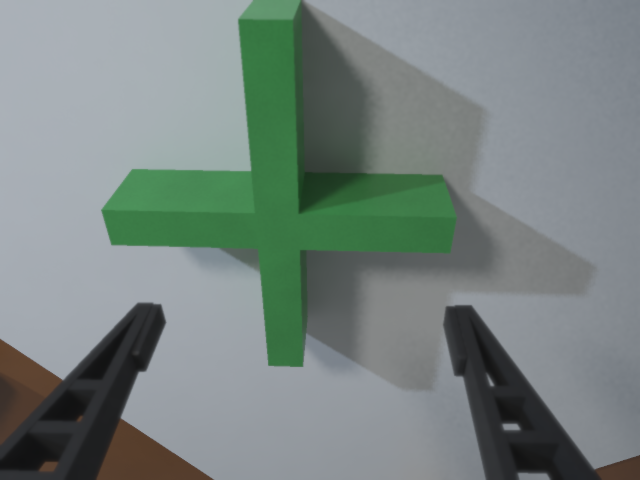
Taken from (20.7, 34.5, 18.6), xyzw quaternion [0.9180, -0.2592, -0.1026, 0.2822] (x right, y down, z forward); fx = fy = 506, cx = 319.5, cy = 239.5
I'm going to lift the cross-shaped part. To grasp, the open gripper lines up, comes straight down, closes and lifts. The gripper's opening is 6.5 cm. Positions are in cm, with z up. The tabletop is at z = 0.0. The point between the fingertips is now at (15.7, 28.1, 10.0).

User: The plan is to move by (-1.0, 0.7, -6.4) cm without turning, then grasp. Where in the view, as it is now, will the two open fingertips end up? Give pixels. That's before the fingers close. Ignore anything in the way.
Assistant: (184, 180) and (377, 179)

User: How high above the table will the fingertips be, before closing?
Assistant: 3.6 cm

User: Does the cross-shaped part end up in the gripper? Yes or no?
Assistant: No

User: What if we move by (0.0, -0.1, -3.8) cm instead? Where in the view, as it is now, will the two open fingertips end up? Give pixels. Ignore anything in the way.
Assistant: (204, 225) and (424, 225)

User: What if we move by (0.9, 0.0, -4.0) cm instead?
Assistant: (226, 208) and (450, 207)
